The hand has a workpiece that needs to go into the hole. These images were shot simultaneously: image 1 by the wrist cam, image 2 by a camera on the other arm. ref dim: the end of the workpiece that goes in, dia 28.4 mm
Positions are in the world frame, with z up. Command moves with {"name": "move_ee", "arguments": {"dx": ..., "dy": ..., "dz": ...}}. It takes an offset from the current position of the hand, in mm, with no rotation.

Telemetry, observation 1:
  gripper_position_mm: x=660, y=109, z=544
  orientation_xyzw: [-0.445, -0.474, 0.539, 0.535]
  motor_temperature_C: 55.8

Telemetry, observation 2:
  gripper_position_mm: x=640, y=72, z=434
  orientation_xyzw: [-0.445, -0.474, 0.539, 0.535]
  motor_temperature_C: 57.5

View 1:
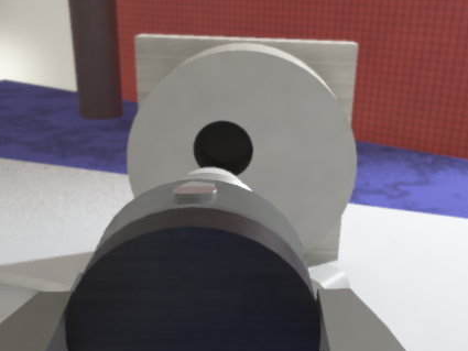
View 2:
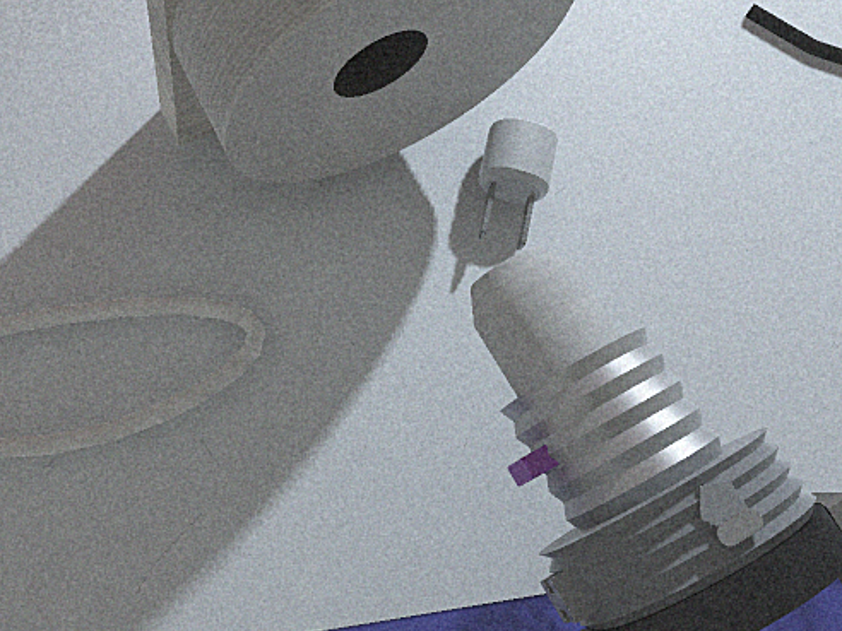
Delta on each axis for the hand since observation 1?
x=-20, y=-37, z=-110
